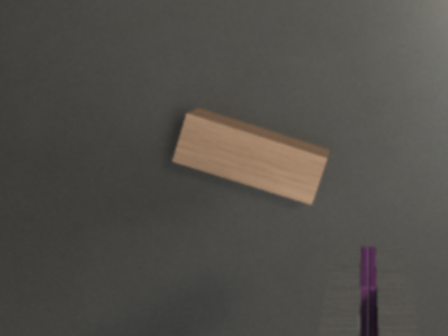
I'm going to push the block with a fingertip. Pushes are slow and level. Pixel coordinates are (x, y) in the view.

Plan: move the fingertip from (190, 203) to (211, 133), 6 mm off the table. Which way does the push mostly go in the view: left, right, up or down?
up

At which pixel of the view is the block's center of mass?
(254, 155)

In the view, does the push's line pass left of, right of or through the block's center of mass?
Left of it

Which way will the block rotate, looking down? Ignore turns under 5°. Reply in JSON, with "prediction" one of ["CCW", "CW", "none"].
{"prediction": "CW"}
